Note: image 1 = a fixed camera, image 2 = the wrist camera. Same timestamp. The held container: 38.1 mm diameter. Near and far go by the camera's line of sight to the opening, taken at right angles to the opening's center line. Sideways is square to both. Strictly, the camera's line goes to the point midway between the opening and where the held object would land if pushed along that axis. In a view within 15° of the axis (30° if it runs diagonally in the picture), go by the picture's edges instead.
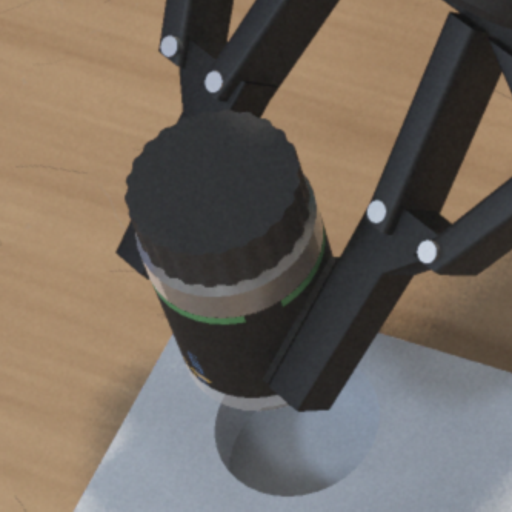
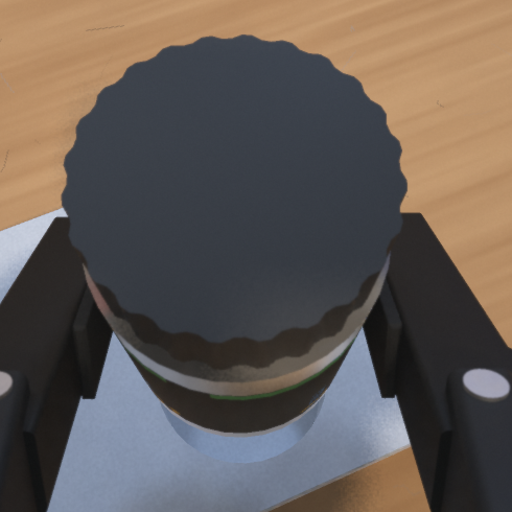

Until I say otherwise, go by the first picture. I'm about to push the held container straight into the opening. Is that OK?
Yes. It's lined up and straight, so slide it straight in.
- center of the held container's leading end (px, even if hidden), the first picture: (269, 340)
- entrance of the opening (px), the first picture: (297, 421)
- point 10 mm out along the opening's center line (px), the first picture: (289, 400)
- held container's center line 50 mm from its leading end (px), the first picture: (225, 216)
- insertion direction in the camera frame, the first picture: [0.07, 0.60, 0.80]
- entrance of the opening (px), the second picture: (241, 372)
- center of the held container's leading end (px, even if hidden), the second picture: (238, 331)
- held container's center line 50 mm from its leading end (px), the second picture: (234, 222)
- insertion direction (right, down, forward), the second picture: [0.03, 0.43, 0.90]
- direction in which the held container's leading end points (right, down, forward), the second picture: [0.03, 0.43, 0.90]
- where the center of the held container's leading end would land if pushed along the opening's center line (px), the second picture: (240, 373)
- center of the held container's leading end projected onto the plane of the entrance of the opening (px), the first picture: (298, 421)
